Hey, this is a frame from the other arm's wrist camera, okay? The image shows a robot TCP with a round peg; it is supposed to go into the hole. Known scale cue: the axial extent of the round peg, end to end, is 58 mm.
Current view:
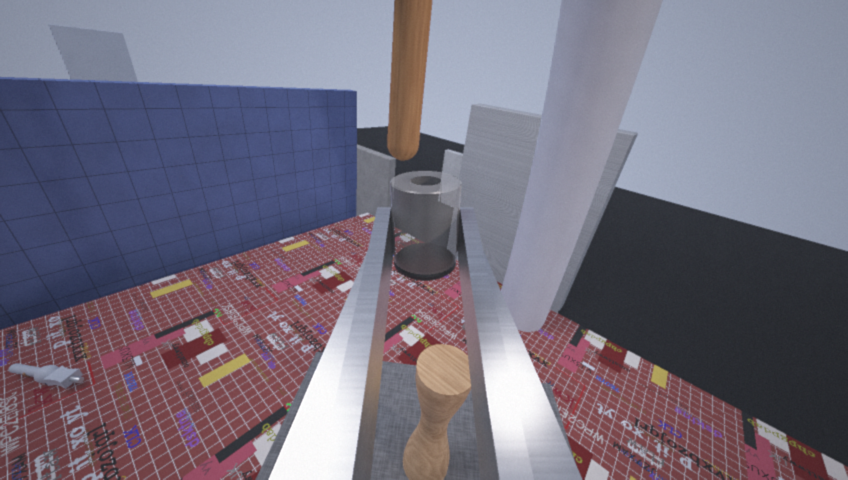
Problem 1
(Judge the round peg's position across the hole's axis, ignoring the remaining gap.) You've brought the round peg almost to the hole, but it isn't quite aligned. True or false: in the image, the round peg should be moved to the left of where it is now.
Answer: False

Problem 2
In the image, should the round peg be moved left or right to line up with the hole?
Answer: Right

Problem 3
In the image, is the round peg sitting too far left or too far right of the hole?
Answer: Left

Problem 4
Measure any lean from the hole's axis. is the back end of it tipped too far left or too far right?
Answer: right

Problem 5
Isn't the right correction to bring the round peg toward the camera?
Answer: Yes

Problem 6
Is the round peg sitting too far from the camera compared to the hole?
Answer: Yes
